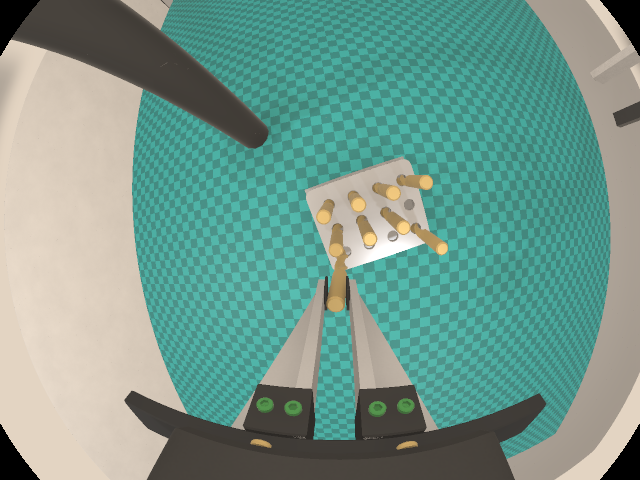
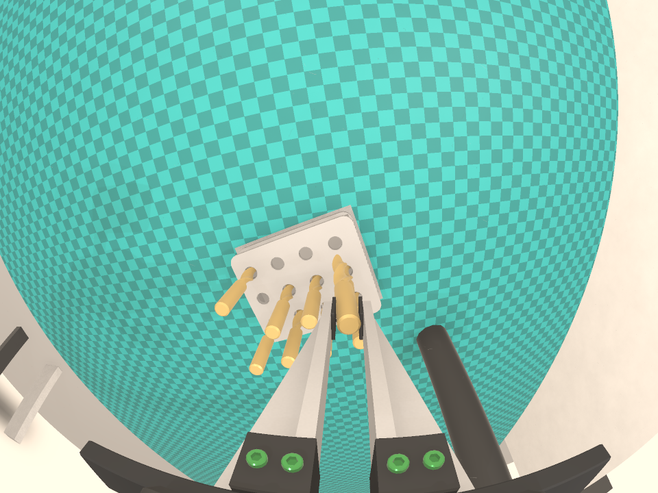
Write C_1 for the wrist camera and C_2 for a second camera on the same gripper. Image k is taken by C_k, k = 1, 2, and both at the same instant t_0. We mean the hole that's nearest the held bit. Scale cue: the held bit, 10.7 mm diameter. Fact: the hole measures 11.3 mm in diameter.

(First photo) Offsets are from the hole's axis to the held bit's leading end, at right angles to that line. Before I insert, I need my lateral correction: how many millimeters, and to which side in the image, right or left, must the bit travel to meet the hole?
2.7 mm, right

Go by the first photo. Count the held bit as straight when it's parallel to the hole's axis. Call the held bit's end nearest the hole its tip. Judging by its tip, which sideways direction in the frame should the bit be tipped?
Left

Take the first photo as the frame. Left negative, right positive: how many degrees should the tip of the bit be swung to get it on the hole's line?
-3°

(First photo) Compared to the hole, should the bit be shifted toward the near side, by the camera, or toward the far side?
Toward the far side, 7.3 mm.

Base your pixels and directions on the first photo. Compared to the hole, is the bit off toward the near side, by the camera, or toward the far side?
Toward the near side, 7.3 mm.

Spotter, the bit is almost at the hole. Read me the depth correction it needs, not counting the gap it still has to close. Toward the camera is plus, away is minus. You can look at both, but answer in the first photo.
-7.3 mm
